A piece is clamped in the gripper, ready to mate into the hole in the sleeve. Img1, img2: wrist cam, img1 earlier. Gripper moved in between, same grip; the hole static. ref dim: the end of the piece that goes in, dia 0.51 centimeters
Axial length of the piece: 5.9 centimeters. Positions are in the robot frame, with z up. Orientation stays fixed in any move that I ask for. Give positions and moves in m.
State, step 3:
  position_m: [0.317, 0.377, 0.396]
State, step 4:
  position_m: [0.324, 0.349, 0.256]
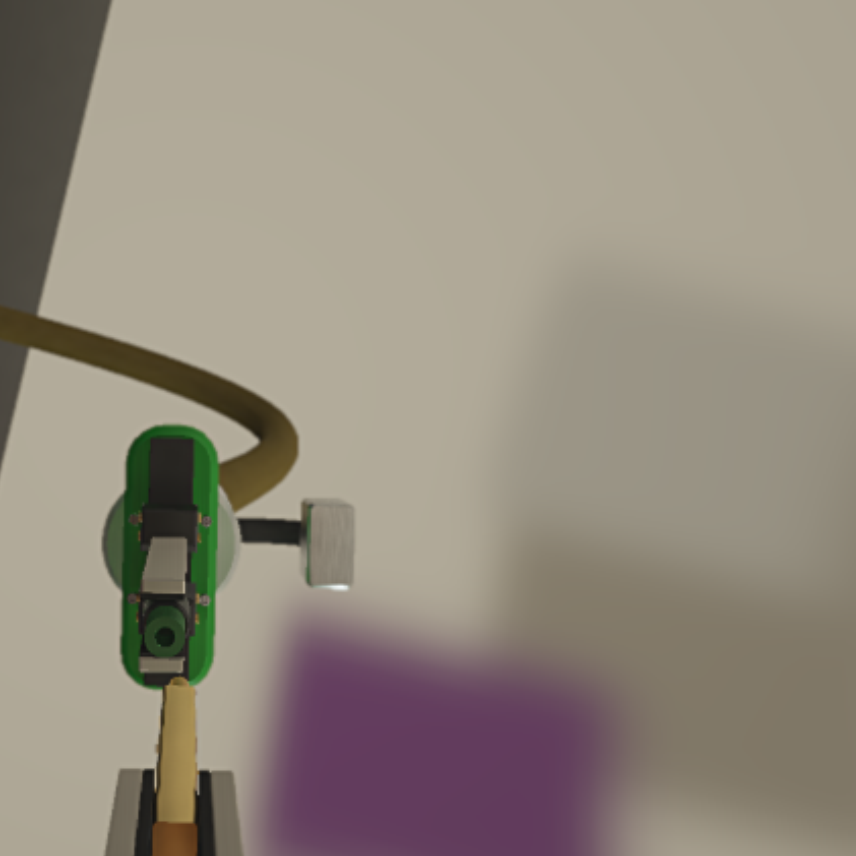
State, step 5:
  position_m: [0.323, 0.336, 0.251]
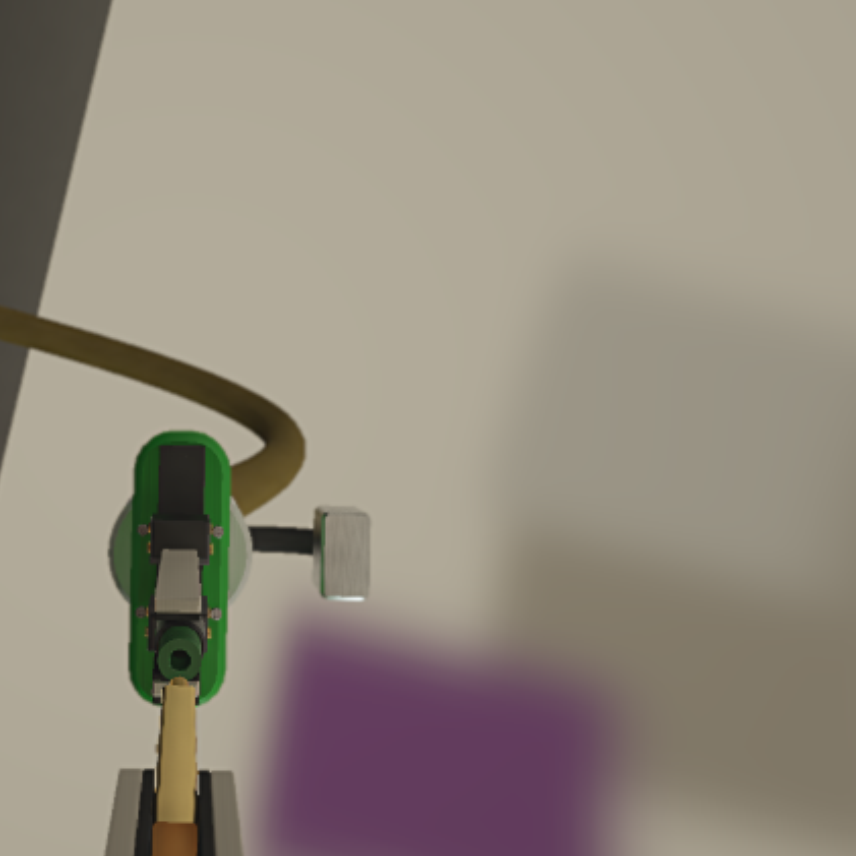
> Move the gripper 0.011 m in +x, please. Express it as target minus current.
[0.011, 0.000, 0.000]
